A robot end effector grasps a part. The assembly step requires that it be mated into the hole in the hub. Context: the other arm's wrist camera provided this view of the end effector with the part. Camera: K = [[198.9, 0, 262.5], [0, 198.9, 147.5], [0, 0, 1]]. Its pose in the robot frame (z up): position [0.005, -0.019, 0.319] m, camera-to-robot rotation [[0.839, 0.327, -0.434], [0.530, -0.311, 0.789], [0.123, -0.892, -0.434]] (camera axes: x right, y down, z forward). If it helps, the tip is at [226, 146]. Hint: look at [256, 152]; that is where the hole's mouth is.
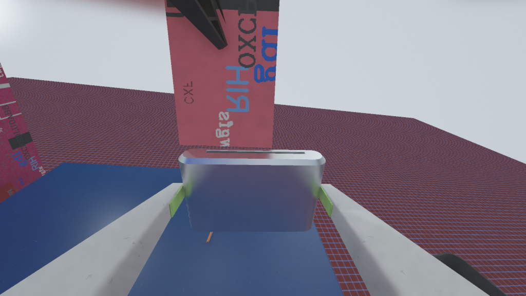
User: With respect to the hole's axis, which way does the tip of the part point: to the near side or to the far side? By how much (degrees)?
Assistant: 8 degrees to the near side
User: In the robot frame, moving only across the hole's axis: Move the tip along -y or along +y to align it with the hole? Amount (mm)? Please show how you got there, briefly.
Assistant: Move right ≈ 17.3 mm, along [0.78, 0.62, 0.09]
Move to the far side ≈ -7.4 mm, along [-0.62, 0.78, 0.01]
y: 17.3 × 0.62 + -7.4 × 0.78 = 5.0 mm
So: 5.0 mm +y
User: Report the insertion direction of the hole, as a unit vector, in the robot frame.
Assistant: [0.06, 0.06, -1.00]
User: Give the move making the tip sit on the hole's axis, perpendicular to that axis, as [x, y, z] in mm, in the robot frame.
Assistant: [18.1, 4.9, 1.5]
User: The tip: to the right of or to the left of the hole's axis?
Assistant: Left
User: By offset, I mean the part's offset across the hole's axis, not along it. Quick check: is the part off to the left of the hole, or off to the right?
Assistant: It's off to the left.
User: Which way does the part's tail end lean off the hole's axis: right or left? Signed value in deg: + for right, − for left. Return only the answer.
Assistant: 1
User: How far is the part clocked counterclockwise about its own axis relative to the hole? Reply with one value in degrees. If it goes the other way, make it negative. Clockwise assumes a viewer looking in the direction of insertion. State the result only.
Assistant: -2
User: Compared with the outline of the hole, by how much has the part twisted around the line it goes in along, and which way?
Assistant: Clockwise, 2°.
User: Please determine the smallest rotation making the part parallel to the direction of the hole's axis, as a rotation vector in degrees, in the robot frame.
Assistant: [7, 4, 1]
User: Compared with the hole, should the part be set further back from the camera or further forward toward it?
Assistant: Further forward
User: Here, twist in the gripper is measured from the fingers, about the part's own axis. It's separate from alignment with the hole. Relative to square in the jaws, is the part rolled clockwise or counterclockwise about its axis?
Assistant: Counterclockwise
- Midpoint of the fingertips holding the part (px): [227, 46]
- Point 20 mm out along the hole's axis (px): [257, 118]
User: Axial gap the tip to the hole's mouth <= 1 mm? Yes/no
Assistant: Yes
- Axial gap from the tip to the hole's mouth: 0.2 mm
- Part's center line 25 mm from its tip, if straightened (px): [223, 104]
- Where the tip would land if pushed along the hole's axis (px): [226, 146]
